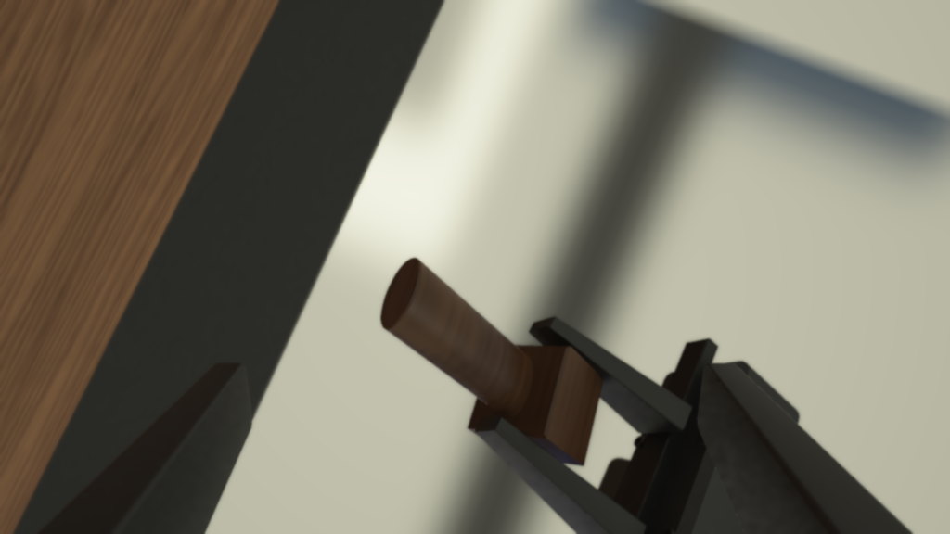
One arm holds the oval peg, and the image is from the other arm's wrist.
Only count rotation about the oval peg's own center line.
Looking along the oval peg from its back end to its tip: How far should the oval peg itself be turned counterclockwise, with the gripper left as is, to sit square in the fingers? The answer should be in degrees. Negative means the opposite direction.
6
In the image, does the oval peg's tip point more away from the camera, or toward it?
Toward
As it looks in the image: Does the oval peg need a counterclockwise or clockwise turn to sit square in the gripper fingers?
Clockwise
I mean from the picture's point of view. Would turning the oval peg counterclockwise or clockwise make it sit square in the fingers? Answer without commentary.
Clockwise
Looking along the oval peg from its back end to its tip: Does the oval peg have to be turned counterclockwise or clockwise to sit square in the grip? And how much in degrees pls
6° counterclockwise
